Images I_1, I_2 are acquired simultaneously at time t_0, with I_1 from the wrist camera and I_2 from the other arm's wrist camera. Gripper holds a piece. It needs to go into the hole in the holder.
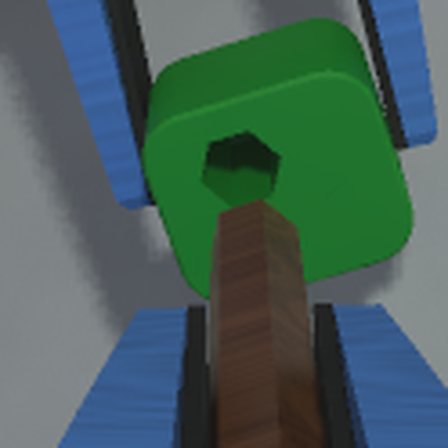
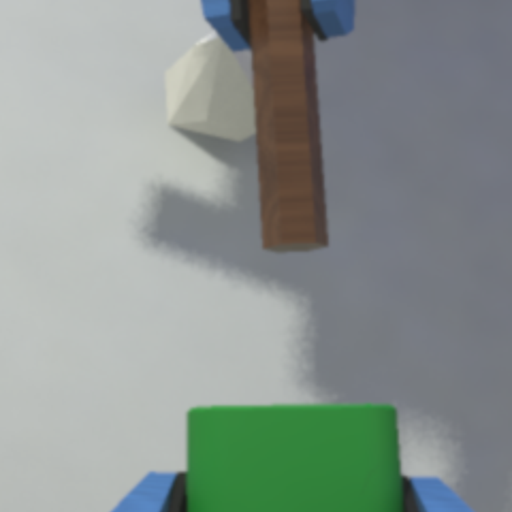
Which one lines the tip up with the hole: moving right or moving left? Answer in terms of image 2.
right
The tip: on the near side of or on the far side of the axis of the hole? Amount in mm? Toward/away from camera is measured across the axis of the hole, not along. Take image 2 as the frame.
1.1 mm to the near side
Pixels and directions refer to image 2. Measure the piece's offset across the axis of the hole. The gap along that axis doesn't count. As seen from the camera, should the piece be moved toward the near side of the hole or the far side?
far
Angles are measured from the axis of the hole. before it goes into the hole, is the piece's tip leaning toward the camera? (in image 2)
no
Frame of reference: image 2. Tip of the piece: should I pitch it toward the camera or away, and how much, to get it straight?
Toward, 4.2°
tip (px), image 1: (254, 242)
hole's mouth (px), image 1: (240, 169)
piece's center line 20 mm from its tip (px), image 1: (258, 317)
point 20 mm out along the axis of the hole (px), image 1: (242, 241)
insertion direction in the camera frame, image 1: [0.08, -0.19, 0.98]
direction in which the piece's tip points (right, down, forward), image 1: [0.08, -0.11, 0.99]
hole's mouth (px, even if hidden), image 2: (313, 408)
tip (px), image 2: (295, 247)
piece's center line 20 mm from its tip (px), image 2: (287, 118)
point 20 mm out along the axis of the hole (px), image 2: (306, 270)
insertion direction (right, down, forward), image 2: [0.01, 0.96, -0.28]
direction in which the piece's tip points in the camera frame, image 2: [0.04, 0.98, -0.21]
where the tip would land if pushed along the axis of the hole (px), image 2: (302, 407)
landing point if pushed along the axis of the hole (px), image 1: (250, 158)
